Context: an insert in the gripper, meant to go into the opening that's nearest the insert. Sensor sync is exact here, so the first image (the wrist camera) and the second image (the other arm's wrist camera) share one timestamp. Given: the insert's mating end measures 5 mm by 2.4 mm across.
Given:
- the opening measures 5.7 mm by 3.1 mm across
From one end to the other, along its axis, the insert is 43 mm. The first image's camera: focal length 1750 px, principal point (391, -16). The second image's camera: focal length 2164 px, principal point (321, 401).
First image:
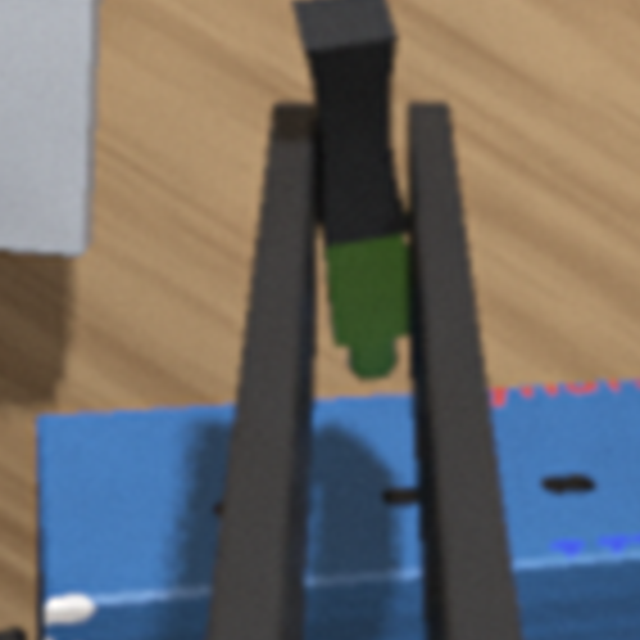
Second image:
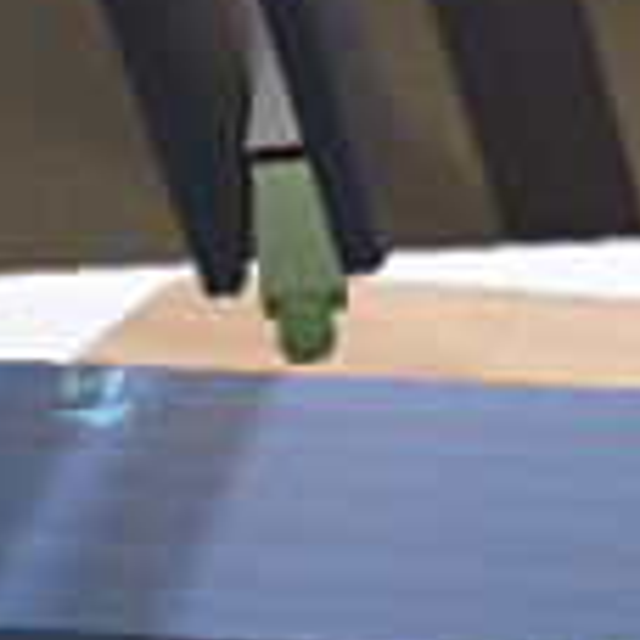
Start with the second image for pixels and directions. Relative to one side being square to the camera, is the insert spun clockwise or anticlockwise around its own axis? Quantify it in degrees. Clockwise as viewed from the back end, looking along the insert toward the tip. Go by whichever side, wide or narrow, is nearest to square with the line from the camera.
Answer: Hard to tell from this view: somewhere between 22.0° clockwise and 7.0° anticlockwise. A closer look or another angle would help.
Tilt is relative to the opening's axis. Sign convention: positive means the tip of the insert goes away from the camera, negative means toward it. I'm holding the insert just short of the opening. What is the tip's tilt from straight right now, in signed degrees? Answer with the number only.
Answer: 10.9
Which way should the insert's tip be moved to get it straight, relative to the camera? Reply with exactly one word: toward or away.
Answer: toward
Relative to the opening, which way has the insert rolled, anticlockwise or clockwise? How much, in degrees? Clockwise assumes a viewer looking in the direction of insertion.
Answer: Can't tell exactly from this view: probably between 17.0° clockwise and 13.0° anticlockwise. A closer look or another angle would help.
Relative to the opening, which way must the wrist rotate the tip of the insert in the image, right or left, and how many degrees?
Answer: Left, 12.3 degrees
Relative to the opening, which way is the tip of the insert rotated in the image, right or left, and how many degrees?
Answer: Right, 12.3 degrees
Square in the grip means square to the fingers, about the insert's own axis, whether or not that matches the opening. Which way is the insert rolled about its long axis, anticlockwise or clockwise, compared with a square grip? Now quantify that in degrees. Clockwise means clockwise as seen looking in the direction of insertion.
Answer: Hard to tell from this view: somewhere between 13.0° clockwise and 16.0° anticlockwise. A closer look or another angle would help.
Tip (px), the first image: (374, 373)
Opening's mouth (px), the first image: (409, 496)
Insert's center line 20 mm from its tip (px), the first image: (361, 220)
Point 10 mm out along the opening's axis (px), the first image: (416, 411)
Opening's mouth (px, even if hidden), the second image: (340, 484)
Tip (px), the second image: (308, 358)
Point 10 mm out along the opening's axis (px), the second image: (356, 401)
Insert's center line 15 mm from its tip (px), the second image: (299, 222)
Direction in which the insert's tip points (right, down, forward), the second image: [0.05, 0.81, -0.59]
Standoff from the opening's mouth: 15 mm
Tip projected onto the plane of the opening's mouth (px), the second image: (281, 478)
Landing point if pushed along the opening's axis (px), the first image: (364, 501)
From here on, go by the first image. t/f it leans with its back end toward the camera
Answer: true
